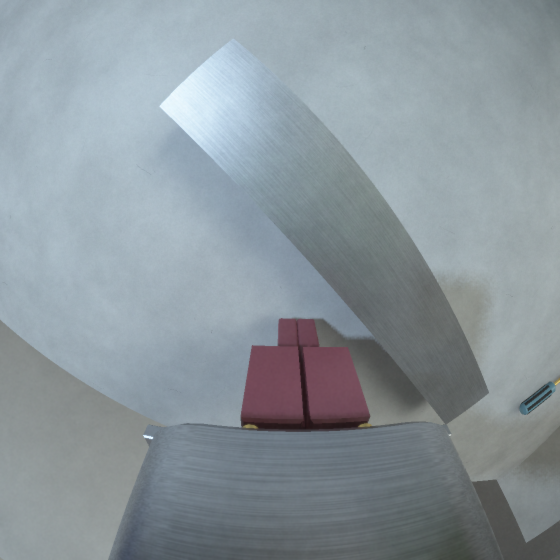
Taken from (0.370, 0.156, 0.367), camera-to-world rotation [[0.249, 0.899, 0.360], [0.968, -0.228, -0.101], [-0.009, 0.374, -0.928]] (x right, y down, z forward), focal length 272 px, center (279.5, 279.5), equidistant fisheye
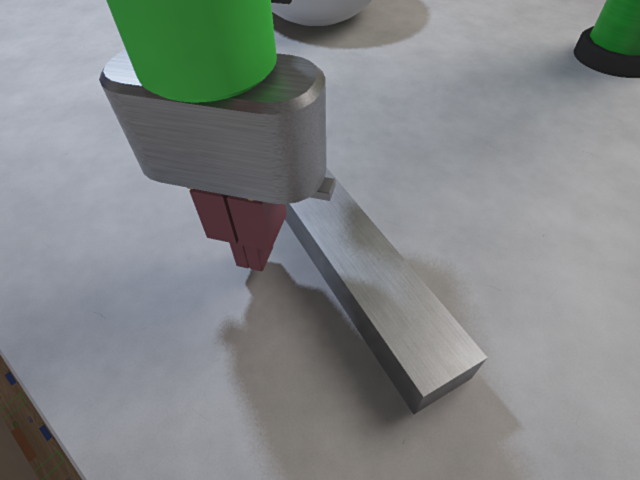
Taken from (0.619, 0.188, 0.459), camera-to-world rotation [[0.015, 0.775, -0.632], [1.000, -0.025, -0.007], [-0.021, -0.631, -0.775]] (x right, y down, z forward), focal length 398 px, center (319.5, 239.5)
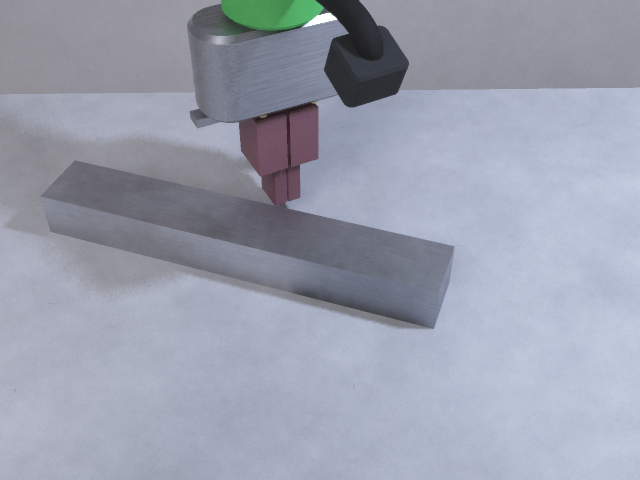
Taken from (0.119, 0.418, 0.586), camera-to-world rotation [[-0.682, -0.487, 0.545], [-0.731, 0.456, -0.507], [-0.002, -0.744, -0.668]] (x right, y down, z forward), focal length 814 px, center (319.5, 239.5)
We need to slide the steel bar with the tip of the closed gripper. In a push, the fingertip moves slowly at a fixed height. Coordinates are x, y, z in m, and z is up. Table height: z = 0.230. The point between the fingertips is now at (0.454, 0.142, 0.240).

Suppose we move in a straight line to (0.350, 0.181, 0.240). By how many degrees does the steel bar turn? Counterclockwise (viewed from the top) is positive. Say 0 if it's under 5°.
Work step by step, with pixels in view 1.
The push goes from (295, 335) to (324, 121).
In view 1, it goes mostly up.
The center of mass is at (384, 281). Projected to the push's height, it's at (381, 278).
The push's line passes left of the center of mass.
Pushing up, left of the center of mass, turns it clockwise.
Answer: -22
